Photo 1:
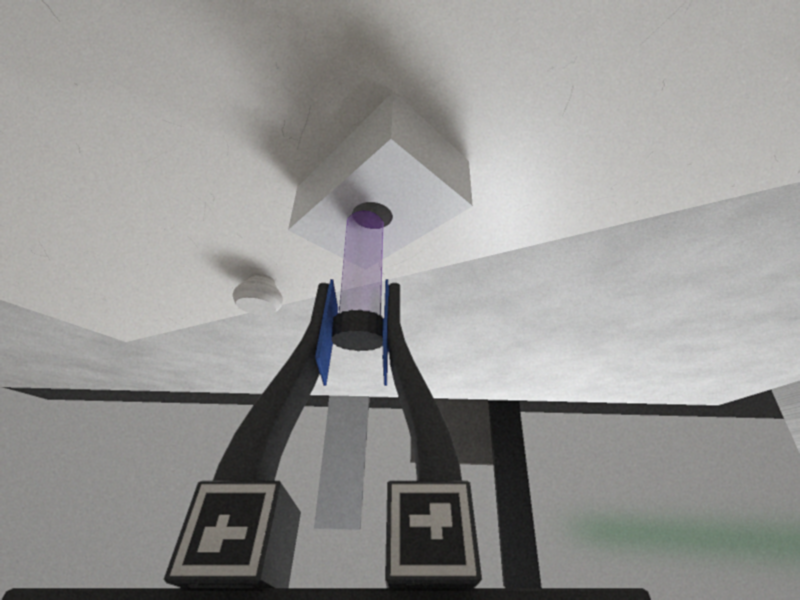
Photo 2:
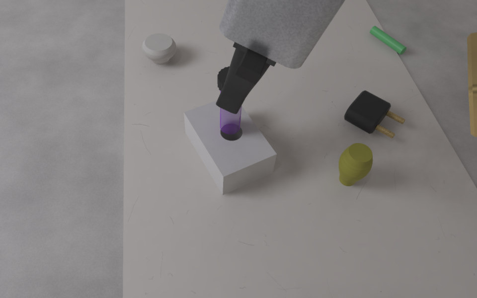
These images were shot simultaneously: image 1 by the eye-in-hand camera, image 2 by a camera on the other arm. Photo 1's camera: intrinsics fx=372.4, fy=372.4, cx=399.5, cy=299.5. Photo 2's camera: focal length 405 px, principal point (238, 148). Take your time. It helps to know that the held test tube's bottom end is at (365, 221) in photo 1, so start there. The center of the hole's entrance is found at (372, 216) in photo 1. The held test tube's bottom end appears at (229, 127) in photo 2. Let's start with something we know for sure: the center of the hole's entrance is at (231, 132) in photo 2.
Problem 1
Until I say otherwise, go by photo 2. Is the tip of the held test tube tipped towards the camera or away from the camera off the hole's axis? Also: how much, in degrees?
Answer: 2° away

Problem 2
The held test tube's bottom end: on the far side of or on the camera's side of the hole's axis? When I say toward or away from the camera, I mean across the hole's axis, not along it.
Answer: Far side

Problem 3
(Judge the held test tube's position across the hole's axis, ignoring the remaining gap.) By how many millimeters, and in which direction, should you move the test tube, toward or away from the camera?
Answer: 3 mm toward the camera
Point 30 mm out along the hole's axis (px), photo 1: (367, 283)
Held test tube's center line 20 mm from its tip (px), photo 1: (362, 265)
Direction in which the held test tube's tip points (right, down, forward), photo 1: [0.00, -0.88, 0.47]
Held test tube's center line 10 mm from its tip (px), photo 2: (230, 118)
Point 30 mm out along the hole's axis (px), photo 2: (233, 102)
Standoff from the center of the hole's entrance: 1 mm
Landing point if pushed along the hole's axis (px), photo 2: (229, 128)
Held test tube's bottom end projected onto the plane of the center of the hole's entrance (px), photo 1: (365, 219)
